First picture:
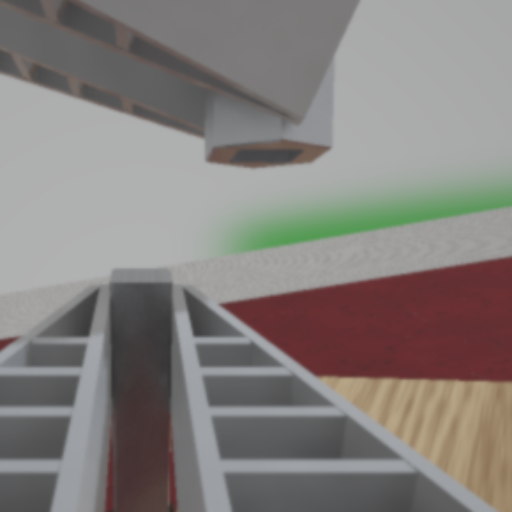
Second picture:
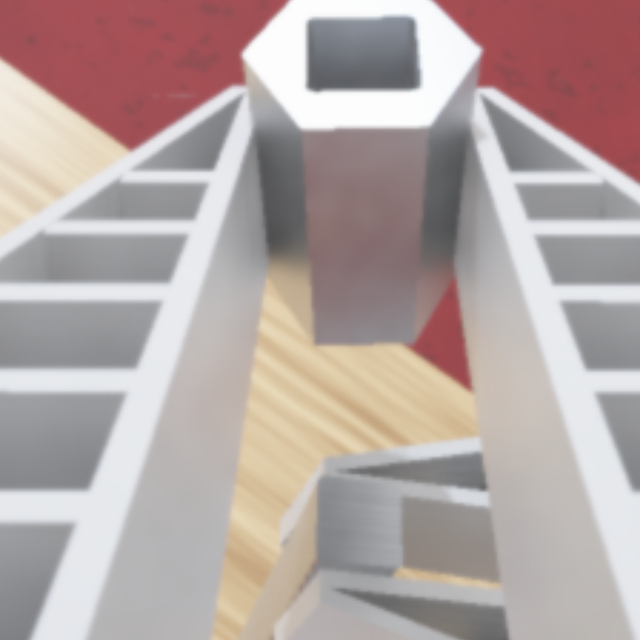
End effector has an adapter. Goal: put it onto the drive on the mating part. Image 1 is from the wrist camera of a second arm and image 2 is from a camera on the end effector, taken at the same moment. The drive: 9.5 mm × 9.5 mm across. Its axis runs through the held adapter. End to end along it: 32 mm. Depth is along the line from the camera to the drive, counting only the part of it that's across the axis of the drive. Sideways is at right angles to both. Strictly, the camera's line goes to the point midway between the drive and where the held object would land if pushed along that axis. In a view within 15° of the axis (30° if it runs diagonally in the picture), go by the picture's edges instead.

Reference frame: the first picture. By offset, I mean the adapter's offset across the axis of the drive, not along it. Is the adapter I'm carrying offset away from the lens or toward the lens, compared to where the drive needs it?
It's offset away from the lens.
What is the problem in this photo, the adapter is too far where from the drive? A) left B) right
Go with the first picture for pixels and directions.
B
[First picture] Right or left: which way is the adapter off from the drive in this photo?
It's off to the right.
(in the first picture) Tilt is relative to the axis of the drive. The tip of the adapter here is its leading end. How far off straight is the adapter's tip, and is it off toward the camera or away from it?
14.5°, toward the camera
